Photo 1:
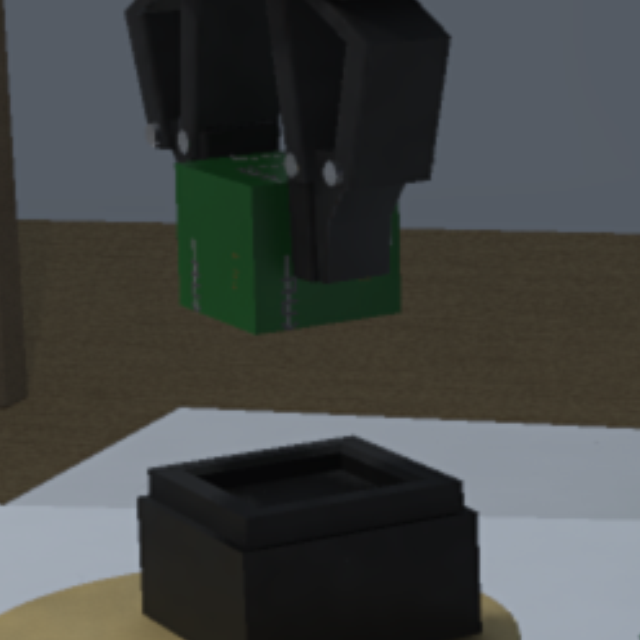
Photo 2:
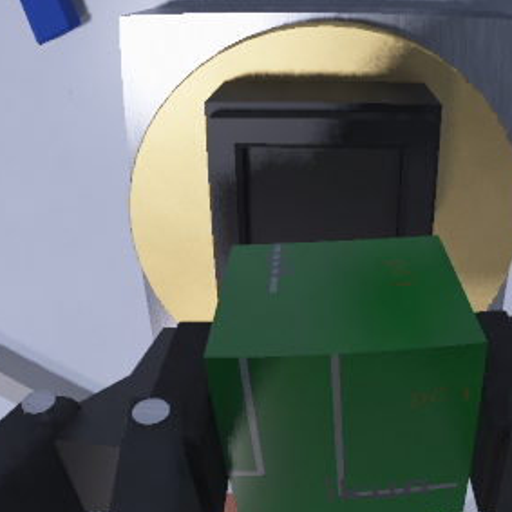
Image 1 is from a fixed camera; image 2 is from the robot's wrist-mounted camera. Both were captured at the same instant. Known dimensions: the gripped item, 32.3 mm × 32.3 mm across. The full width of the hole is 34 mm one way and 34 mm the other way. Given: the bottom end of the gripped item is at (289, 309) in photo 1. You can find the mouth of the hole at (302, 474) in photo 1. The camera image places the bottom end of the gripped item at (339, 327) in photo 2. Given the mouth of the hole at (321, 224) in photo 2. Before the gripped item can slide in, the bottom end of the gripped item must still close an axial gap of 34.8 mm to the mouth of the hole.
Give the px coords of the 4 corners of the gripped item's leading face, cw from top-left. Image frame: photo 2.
(232, 245), (438, 235), (430, 391), (253, 401)

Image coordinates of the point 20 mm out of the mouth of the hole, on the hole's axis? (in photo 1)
(298, 377)

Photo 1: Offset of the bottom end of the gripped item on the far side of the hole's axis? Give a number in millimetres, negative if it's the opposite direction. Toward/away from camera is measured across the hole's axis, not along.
-4

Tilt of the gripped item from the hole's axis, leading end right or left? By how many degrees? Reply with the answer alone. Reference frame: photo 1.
1° left

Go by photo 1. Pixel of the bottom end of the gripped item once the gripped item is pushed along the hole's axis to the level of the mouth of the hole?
(297, 479)

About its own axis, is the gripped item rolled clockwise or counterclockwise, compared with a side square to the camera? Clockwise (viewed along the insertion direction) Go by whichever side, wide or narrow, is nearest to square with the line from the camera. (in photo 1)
counterclockwise

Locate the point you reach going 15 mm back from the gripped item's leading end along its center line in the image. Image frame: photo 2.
(344, 384)

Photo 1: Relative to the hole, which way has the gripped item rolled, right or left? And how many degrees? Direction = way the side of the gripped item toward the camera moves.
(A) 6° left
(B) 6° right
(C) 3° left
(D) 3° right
D

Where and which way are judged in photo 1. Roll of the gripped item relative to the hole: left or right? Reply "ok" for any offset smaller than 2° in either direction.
right

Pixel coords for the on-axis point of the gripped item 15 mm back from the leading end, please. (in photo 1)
(287, 234)

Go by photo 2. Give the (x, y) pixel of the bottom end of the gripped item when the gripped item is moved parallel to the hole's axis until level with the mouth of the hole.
(336, 236)

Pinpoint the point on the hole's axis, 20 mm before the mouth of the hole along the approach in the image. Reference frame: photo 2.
(320, 269)

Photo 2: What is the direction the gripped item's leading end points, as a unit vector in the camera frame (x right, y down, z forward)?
[-0.06, -0.30, 0.95]
